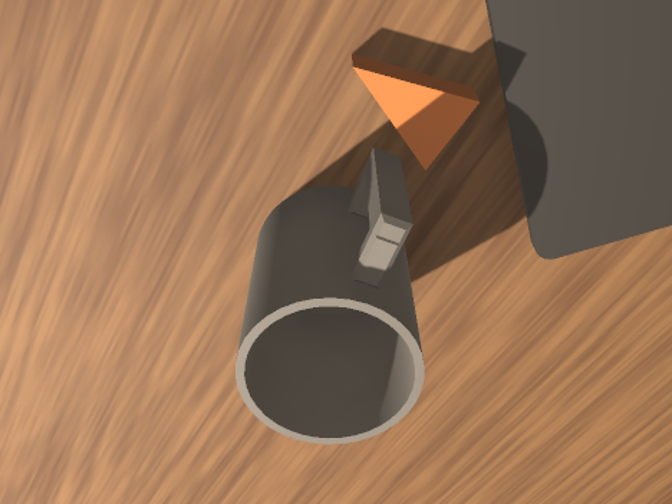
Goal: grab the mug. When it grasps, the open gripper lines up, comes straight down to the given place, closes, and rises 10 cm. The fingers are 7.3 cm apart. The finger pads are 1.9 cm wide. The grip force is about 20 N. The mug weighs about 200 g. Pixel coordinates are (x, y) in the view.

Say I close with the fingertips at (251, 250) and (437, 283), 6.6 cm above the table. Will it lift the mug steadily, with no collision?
Yes.
